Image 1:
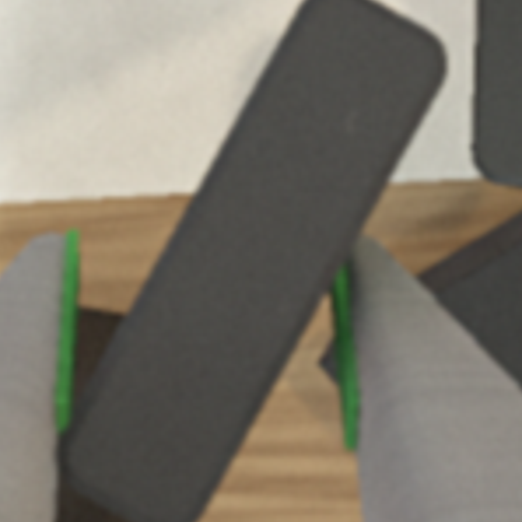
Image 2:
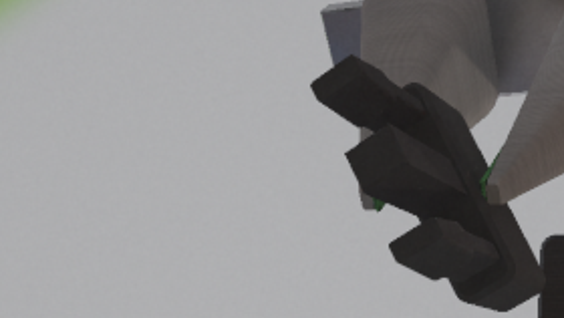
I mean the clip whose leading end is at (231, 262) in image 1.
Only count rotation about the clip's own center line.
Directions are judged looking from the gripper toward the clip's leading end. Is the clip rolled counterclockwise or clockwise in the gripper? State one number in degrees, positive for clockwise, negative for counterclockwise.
29

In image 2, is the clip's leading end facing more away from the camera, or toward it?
Toward

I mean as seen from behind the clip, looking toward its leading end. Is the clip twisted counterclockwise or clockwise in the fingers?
Clockwise

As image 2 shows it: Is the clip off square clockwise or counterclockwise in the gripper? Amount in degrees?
Counterclockwise, 29°

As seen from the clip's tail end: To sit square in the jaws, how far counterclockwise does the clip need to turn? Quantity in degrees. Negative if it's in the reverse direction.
29
